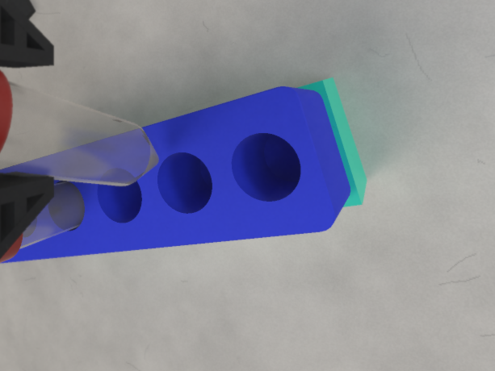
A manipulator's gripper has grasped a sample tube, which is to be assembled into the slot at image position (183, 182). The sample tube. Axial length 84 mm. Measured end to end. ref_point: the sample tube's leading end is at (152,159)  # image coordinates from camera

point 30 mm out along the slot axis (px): (136,200)

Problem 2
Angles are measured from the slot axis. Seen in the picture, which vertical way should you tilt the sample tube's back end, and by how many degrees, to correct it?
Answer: Down, 12.5°

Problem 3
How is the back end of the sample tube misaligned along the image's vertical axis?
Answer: Tilted up

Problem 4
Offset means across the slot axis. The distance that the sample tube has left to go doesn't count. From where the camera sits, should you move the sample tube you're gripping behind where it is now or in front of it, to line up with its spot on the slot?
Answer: In front

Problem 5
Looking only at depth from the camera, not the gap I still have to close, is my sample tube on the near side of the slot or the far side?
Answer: It's on the far side.
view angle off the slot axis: 28.7°
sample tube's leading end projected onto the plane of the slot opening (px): (164,156)
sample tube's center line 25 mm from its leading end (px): (108,150)

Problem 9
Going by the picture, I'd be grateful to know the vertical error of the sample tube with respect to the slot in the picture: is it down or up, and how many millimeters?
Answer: Up, 10.5 mm

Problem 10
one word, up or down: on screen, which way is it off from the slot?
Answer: up
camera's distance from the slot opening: 14.5 cm
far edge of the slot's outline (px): (158,189)
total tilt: 13.0°
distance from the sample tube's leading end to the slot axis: 11.4 mm
